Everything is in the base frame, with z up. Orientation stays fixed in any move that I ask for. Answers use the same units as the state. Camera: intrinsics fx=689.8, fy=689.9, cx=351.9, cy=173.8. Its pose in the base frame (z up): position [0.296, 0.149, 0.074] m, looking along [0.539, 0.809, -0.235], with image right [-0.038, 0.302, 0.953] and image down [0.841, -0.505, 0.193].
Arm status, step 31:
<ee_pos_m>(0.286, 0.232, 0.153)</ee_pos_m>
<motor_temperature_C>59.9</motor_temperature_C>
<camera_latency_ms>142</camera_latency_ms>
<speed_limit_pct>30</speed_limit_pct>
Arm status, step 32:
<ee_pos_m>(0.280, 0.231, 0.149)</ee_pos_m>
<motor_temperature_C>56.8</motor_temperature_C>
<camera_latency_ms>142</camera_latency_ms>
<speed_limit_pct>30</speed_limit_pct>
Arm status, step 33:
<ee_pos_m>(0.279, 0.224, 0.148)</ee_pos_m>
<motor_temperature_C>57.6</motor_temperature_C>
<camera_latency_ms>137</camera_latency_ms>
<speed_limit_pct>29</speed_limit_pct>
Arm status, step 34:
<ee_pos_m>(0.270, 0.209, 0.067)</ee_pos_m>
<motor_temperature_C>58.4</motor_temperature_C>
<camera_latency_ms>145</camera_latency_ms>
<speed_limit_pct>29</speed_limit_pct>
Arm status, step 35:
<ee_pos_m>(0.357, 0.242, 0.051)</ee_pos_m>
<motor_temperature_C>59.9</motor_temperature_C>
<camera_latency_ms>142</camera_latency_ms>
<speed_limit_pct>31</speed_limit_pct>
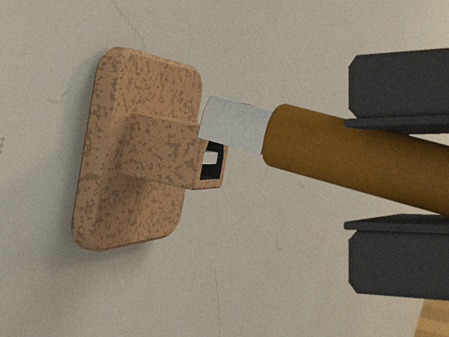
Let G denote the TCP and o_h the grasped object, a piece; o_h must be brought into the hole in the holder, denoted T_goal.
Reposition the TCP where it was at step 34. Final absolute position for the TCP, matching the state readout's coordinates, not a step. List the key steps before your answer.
Now at (0.357, 0.242, 0.051)
Move by (-0.087, -0.033, 0.016)
x: 0.357 - 0.087 = 0.270
y: 0.242 - 0.033 = 0.209
z: 0.051 + 0.016 = 0.067
Answer: (0.270, 0.209, 0.067)
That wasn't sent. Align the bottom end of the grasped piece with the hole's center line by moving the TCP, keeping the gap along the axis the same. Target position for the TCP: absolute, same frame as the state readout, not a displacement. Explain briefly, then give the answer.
Now at (0.357, 0.242, 0.051)
Move by (0.011, 0.003, 0.000)
x: 0.357 + 0.011 = 0.368
y: 0.242 + 0.003 = 0.245
z: 0.051 + 0.000 = 0.051
Answer: (0.368, 0.245, 0.051)
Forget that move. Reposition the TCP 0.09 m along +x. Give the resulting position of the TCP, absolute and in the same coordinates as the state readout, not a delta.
(0.447, 0.242, 0.051)
